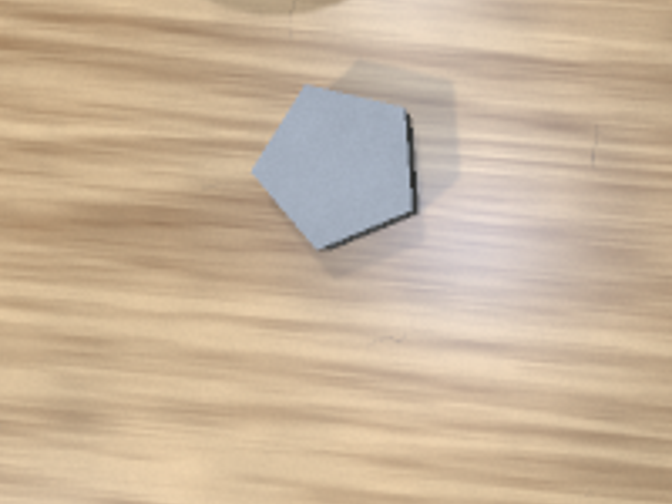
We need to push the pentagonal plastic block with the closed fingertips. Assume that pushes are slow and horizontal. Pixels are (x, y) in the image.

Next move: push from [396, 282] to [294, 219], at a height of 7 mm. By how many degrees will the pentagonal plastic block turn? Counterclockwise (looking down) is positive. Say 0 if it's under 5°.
-36
